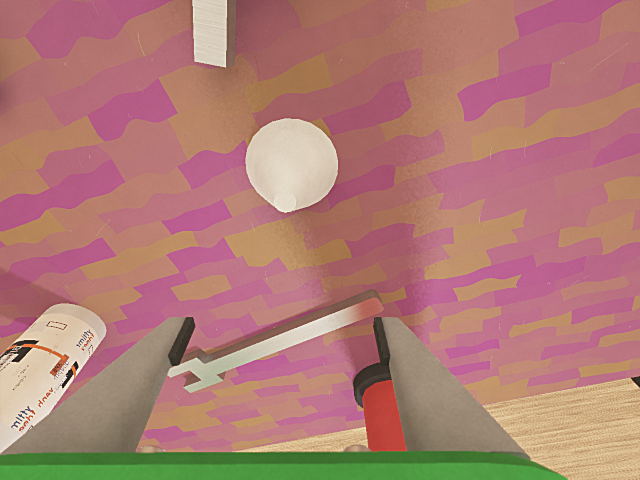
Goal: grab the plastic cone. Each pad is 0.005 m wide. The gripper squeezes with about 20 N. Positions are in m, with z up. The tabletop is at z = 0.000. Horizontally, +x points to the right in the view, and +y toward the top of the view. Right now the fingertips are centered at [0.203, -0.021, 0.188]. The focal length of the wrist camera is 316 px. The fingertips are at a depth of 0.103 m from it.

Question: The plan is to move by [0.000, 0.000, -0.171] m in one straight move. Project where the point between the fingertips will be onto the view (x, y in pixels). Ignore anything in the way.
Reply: [303, 158]

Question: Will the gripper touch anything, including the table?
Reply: Yes.
